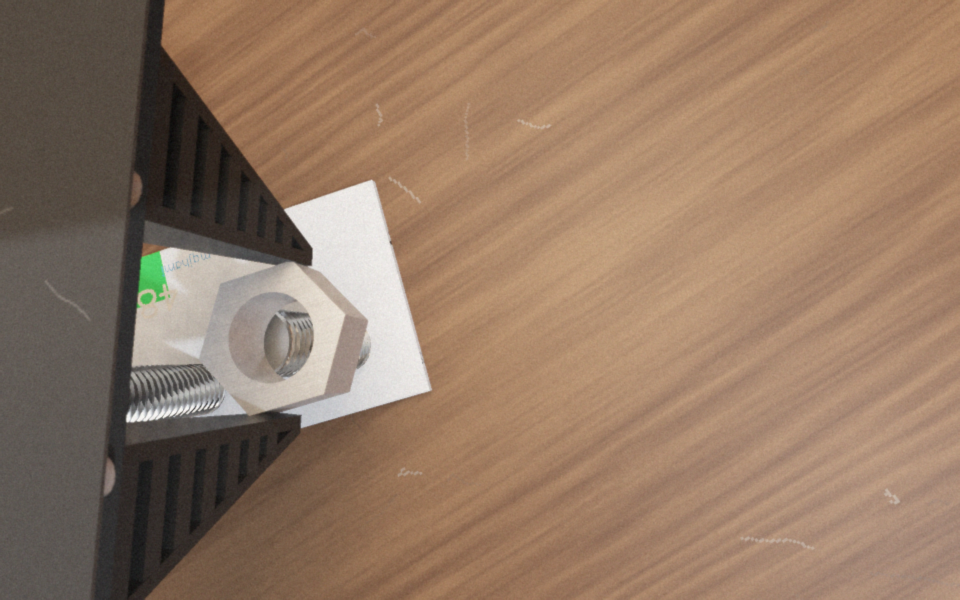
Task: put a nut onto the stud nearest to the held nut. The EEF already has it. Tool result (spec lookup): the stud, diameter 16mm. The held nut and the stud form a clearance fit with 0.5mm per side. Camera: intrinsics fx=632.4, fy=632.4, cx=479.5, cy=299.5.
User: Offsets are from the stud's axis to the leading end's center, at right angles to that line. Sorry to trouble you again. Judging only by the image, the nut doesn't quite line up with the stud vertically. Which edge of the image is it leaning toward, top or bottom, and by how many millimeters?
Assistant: Top, 0.6 mm

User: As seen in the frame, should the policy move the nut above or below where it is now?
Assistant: Below

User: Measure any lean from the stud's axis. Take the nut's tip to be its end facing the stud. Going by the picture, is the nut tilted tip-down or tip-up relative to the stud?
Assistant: tip-down

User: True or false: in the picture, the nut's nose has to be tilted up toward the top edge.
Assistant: True

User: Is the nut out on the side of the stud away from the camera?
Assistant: No
